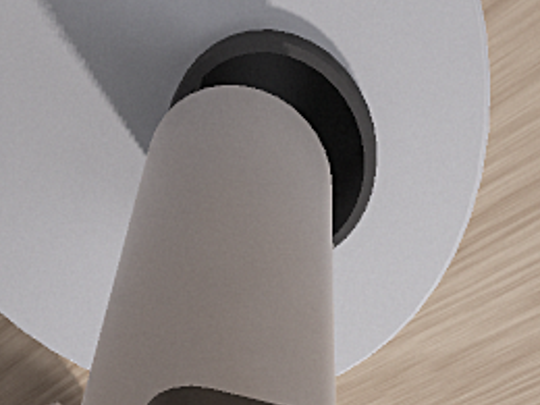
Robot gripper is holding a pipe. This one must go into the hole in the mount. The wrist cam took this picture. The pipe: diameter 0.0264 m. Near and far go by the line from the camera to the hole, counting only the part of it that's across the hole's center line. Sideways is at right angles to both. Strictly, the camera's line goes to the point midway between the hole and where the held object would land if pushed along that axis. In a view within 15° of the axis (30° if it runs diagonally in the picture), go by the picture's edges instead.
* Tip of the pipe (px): (240, 187)
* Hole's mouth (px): (270, 165)
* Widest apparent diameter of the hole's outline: 208 px
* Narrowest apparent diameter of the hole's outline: 184 px
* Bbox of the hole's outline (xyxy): [175, 52, 364, 257]
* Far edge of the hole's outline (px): (243, 250)
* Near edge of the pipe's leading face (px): (268, 93)
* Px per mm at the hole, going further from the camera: 7.0
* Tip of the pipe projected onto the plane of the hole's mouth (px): (245, 172)
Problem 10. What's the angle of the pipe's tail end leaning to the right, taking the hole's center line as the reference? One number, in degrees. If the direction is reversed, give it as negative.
6
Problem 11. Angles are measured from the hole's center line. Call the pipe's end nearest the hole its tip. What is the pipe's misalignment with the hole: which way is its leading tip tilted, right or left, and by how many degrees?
Left, 6 degrees
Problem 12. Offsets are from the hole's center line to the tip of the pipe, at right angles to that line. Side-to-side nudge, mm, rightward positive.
3.2 mm
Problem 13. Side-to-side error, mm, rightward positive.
-3.2 mm
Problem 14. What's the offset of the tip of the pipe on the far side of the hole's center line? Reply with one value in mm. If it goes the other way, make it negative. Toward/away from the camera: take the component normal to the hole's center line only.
2.3
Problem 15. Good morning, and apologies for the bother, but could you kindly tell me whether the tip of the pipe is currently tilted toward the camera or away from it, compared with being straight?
Toward
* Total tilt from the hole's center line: 8°
